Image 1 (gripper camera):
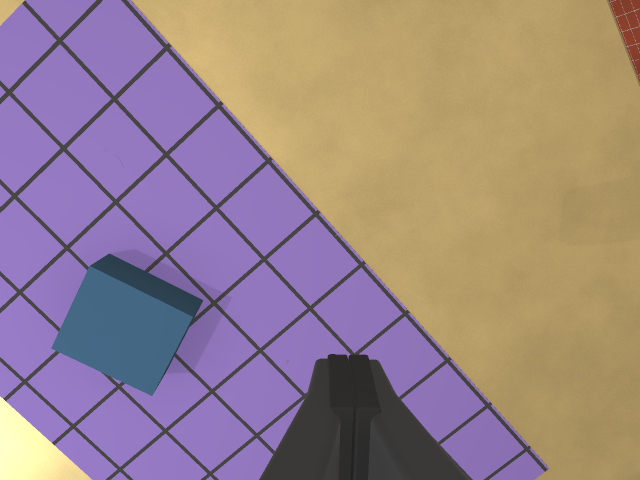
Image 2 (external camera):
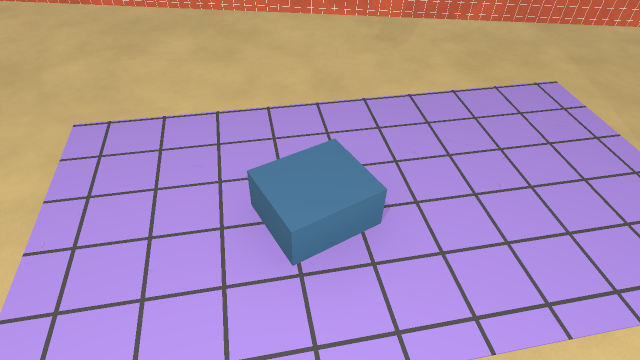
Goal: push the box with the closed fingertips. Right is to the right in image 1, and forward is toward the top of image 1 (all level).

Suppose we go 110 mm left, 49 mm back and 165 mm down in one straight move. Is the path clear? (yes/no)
no
